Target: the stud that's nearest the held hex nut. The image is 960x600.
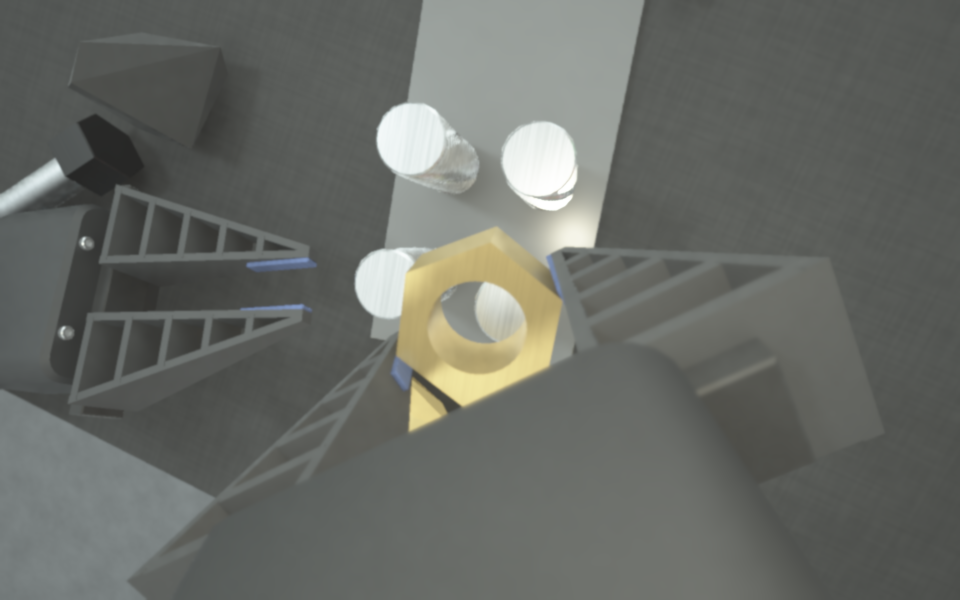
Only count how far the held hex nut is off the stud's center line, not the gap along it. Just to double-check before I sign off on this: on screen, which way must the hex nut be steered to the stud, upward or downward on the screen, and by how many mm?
Downward, 3.9 mm
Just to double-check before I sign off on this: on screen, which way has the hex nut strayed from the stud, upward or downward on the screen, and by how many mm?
Upward, 3.9 mm
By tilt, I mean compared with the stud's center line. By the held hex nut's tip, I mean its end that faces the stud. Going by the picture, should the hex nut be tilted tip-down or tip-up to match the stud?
tip-down
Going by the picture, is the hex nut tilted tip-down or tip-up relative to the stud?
tip-up
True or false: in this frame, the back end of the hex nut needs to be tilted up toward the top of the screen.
True
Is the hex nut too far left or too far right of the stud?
left
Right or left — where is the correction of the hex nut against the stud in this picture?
Right
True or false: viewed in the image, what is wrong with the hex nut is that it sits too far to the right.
False
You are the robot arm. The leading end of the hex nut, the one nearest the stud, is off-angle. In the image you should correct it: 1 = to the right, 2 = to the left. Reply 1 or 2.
1
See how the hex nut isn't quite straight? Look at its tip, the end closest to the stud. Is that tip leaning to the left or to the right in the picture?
Left
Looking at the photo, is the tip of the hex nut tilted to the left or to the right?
To the left.
